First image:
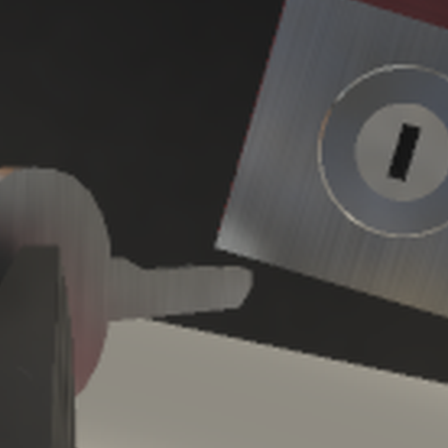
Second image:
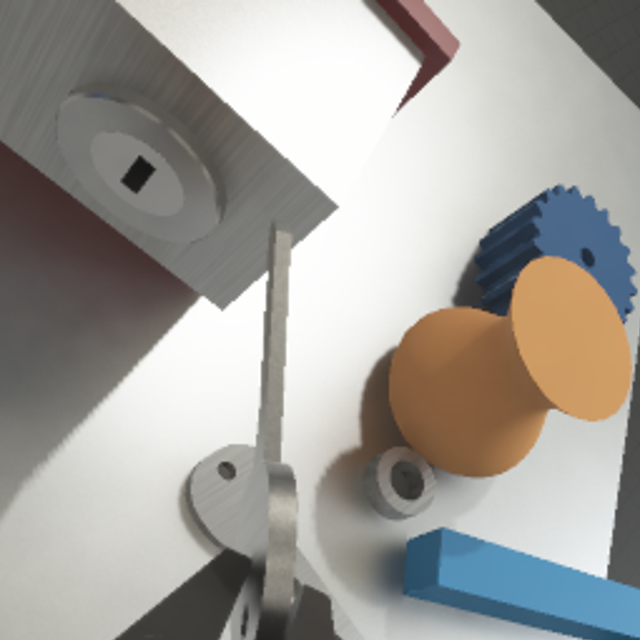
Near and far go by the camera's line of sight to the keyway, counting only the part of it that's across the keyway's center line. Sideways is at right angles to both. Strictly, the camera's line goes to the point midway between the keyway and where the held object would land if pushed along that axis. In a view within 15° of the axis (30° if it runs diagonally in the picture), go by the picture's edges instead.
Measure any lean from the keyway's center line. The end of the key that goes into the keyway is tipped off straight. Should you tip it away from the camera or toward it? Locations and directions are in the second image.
away

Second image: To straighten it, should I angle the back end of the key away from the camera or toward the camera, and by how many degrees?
Toward the camera, 2 degrees

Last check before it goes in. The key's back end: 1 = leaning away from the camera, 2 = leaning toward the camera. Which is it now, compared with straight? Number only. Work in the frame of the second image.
1

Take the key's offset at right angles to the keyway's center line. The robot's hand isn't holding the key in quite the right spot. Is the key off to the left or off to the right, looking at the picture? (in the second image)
It's off to the right.

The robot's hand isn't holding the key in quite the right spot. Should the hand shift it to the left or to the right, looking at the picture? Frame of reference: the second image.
It should shift it to the left.

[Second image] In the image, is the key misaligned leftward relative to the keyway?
No

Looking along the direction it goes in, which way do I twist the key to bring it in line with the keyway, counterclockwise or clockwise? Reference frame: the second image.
Twist it 16° clockwise.

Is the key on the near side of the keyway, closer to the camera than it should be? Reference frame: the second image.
Yes

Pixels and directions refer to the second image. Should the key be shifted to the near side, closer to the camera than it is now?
No

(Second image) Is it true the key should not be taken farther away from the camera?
No

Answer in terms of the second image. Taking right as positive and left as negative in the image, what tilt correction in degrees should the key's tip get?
22°

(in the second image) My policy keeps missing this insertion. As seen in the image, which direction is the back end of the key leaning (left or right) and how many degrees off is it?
Right, 22 degrees

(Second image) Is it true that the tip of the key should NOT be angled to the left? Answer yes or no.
yes
